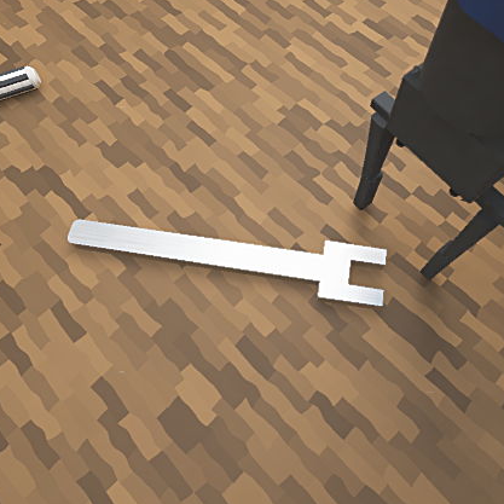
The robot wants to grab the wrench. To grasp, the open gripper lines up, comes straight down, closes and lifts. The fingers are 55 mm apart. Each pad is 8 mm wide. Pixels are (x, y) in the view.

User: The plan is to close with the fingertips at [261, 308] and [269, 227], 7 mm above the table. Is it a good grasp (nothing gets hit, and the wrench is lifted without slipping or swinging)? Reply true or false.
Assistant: true
